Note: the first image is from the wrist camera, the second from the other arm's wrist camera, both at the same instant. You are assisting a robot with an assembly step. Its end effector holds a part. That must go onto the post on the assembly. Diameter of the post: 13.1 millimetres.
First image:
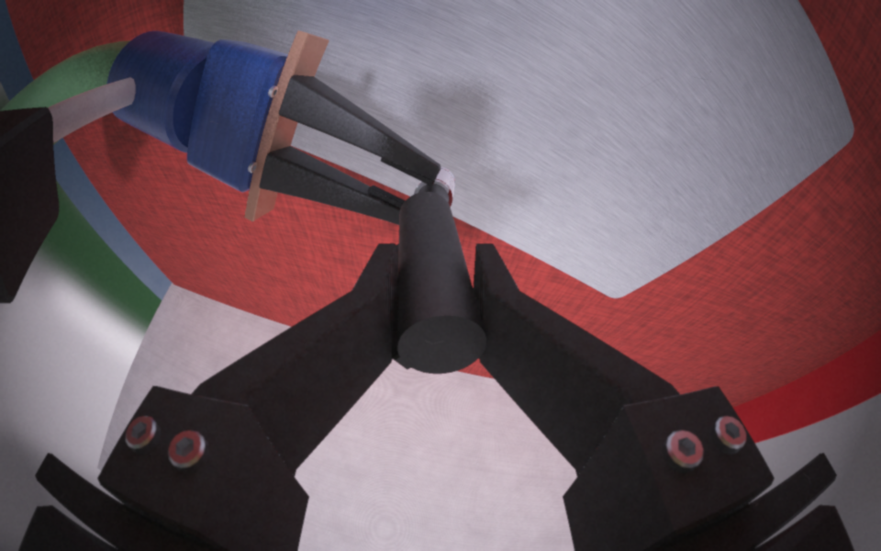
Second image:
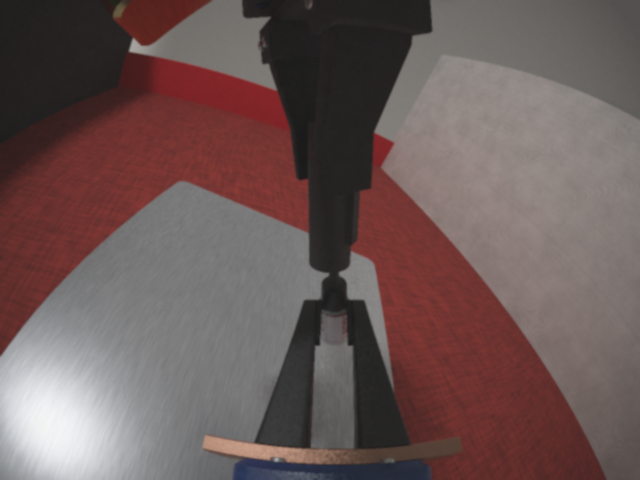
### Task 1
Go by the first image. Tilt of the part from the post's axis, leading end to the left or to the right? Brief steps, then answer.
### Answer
Leading end at (425, 215)
50 mm back along its center line: (439, 321)
If it were straight, that would be at (397, 299)
The difference has a component of 47.0 px to the right
At about 4.82 px/mm, that's 47.0 / 4.82 = 9.8 mm
Its rear end leans asin(9.8 / 50) = 11° that way, so its leading end points to the left
Final answer: left

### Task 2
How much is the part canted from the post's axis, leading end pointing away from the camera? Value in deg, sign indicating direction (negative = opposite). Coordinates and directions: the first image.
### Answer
-4

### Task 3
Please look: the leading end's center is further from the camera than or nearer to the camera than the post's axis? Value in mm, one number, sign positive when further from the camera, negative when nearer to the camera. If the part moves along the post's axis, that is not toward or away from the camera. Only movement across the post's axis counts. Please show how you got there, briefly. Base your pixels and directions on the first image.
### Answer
The first image: leading end at (425, 215), post at (427, 215)
The second image: leading end at (329, 263), post at (333, 270)
Let g be the gap along the axis, d the offset away from the first image's camera, and s the offset to the right in the first image
s ≈ -0.6 mm
In the first image it looks 0.0 mm out along the axis: 0.35 g + 0.94 d + 0.01 s = 0.0
In the second image it looks 3.1 mm out along the axis: 0.75 g + 0.08 d + 0.66 s = 3.1
Solving: g = 4.9 mm, d = -1.8 mm
Final answer: -1.8
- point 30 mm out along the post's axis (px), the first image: (415, 253)
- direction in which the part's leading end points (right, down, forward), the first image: [-0.09, -0.60, 0.80]
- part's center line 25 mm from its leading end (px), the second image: (330, 206)
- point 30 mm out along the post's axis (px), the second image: (332, 210)
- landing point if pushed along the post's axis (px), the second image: (329, 271)
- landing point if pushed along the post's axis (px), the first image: (427, 210)
